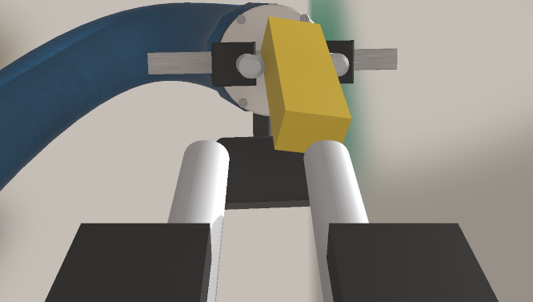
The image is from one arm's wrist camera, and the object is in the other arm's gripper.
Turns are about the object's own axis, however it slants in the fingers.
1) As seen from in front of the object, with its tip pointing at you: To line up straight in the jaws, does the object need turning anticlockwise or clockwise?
anticlockwise
